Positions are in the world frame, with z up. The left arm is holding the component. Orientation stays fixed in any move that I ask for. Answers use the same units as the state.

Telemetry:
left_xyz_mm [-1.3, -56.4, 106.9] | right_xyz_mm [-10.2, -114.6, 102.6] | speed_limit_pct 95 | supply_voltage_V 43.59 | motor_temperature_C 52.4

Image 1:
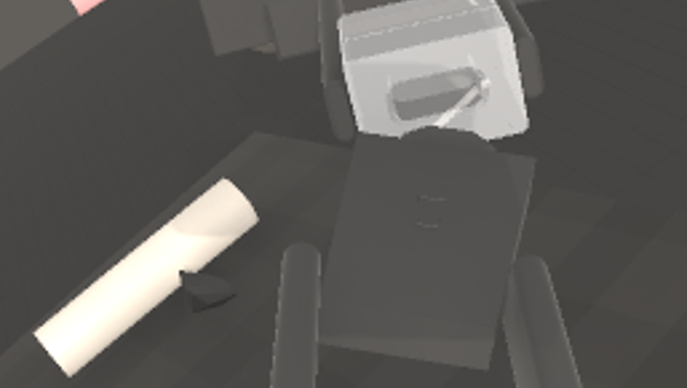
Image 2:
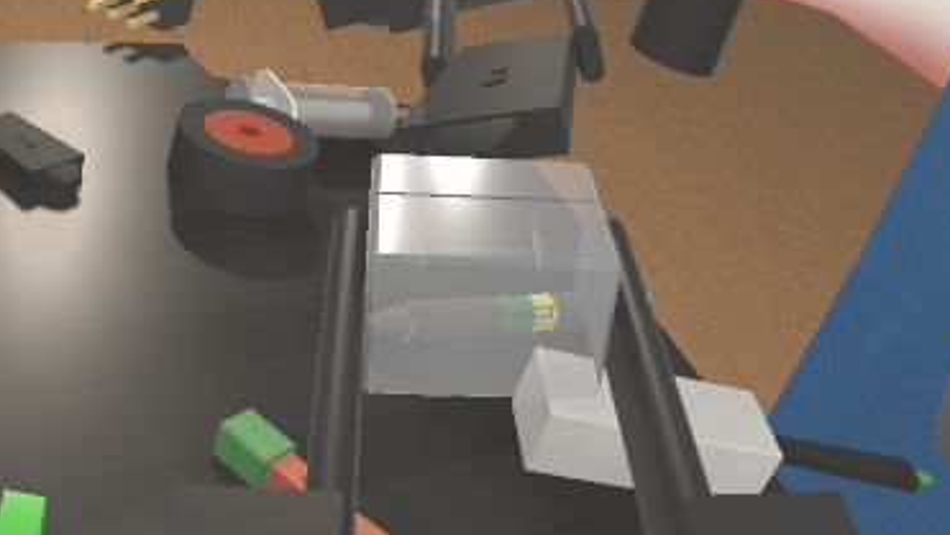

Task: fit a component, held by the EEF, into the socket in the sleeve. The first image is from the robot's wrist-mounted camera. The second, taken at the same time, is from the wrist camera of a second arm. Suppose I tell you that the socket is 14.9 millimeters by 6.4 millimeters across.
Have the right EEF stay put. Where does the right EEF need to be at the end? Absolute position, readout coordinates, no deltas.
[-10.2, -114.6, 102.6]
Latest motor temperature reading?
52.4 C
